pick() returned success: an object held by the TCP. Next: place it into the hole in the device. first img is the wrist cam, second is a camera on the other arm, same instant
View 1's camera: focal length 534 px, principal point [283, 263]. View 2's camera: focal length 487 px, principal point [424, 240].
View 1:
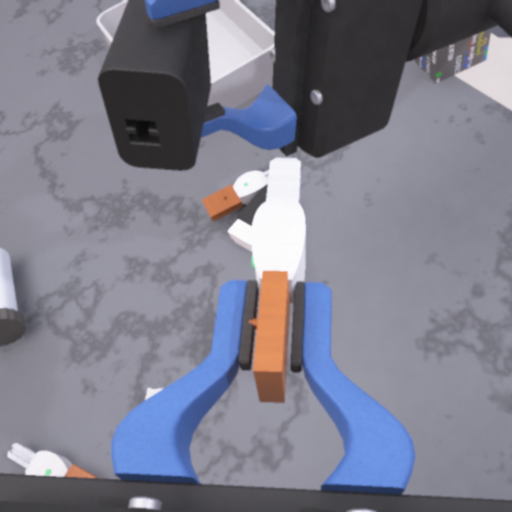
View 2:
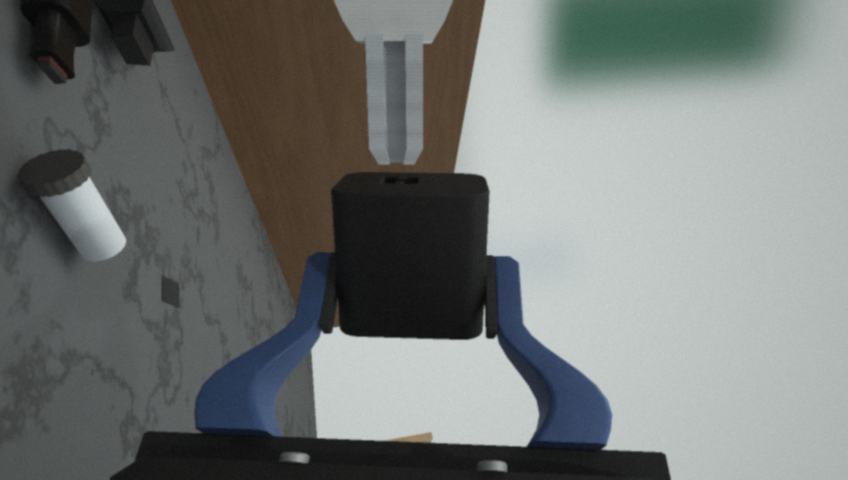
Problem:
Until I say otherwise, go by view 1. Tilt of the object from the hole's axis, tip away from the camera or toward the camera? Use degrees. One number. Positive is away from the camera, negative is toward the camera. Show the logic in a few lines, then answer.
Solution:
If it were straight, the object would be seen about 46° from end-on
It's seen about 46° from end-on
Its back end leans 46 - 46 = 0°
=> 0
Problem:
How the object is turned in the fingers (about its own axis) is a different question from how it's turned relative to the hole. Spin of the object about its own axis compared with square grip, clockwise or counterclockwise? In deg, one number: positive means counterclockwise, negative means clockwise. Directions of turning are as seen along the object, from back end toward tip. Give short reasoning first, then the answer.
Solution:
Across its tip, its midline runs from [276, 165] to [296, 165]
Square in the fingers, that would run from [276, 165] to [296, 165]
So it's rolled about 0°
=> 0
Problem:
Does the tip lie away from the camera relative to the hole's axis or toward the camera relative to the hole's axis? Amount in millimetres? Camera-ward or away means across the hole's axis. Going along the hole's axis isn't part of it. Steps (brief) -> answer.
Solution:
View 1: tip at [286, 165], hole at [142, 132]
View 2: tip at [396, 161], hole at [400, 179]
Let g be the gap along the axis, d the offset away from view 1's camera, and s the offset to the right in view 1
s ≈ 39.7 mm
In view 1 it looks -4.3 mm out along the axis: 0.71 g + 0.69 d - 0.12 s = -4.3
In view 2 it looks -0.5 mm across the axis (right is positive): -0.96 d - 0.29 s = -0.5
Solving: g = 11.8 mm, d = -11.5 mm
=> toward, 11.5 mm
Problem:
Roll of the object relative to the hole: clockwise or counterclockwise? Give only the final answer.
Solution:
counterclockwise
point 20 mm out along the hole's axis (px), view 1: [126, 185]
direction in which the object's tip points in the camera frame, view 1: [0.06, -0.83, 0.56]
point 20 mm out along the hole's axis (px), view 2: [399, 93]
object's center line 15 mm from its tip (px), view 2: [395, 56]
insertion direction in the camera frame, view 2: [0.00, 0.94, 0.33]
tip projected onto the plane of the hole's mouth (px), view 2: [398, 234]
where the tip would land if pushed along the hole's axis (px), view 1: [288, 134]
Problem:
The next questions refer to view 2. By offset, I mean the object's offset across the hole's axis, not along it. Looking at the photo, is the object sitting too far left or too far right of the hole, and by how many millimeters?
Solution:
Too far left, 0.6 mm
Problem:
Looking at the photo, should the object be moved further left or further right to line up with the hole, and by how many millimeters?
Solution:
Further right, 0.6 mm
